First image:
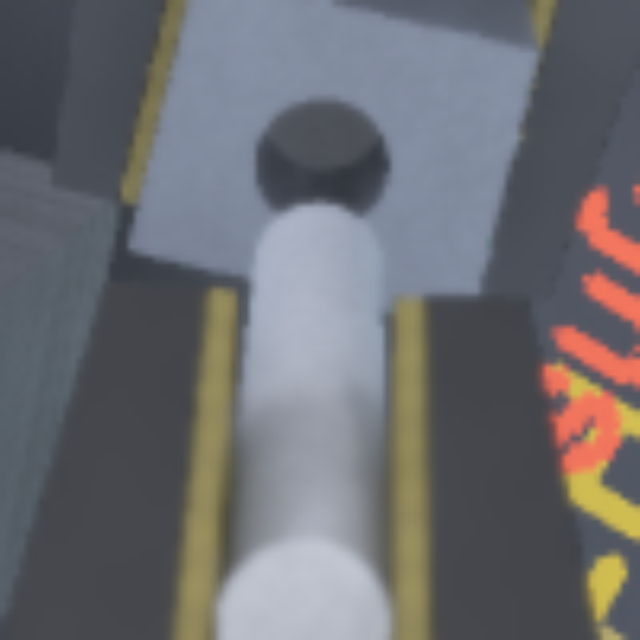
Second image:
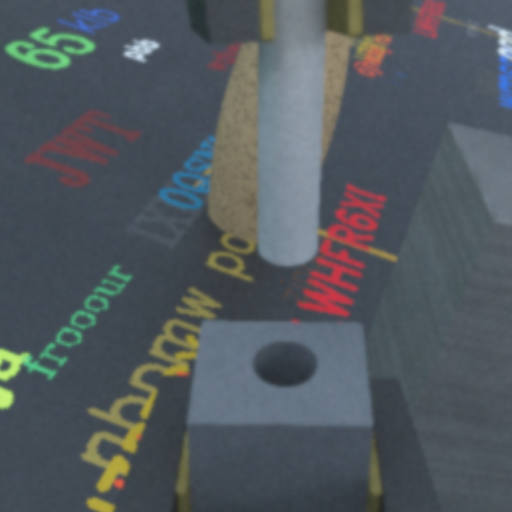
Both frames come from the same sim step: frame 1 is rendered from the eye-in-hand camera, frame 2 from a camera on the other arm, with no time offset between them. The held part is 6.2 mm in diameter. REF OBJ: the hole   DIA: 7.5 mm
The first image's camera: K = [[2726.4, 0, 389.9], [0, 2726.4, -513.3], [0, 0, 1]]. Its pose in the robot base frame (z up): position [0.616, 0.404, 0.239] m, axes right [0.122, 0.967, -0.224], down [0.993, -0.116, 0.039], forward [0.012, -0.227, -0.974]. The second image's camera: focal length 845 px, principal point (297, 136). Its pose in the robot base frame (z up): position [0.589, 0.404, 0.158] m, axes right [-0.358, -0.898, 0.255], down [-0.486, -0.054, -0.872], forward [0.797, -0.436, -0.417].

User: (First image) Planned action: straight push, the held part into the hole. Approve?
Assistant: Yes. It's lined up and straight, so push it straight in.

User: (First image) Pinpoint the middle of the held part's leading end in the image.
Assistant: (317, 264)

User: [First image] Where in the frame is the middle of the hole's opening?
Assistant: (321, 165)

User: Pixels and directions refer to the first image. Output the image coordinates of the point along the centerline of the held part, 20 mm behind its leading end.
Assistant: (311, 428)

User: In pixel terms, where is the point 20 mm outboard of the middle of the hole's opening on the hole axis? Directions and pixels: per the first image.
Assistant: (316, 293)

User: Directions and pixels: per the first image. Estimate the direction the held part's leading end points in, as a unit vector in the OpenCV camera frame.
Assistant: [-0.01, -0.06, 1.00]

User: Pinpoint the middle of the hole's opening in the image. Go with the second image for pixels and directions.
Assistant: (285, 363)

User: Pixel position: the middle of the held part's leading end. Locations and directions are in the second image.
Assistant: (287, 247)

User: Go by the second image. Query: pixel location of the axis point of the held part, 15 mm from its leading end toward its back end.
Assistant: (290, 120)

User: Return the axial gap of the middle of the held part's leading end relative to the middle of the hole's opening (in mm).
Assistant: 16.0

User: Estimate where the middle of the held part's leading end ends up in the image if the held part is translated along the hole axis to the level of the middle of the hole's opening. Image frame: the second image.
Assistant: (285, 363)

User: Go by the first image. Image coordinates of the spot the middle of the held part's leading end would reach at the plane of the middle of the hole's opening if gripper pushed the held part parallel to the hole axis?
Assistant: (321, 165)
